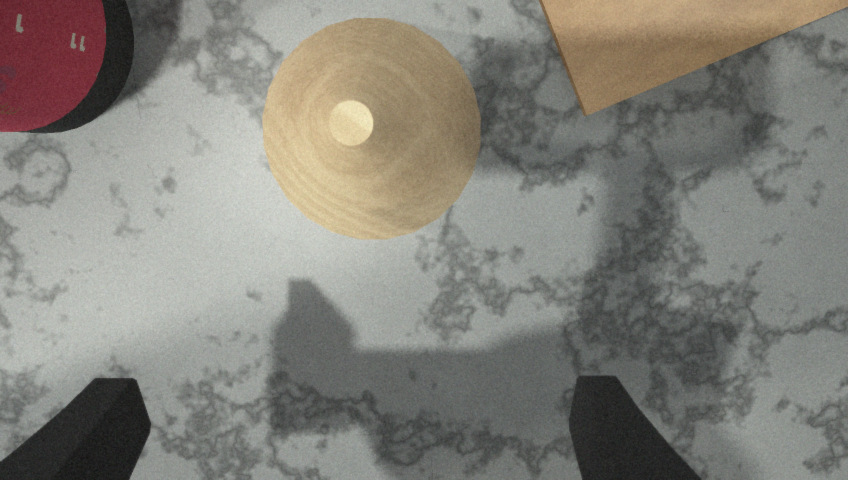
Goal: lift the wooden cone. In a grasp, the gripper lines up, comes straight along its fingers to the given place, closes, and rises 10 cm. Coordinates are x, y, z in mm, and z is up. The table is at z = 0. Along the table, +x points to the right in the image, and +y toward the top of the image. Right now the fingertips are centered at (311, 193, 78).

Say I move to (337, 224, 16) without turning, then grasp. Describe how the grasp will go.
A finger hits the wooden cone on the way in.
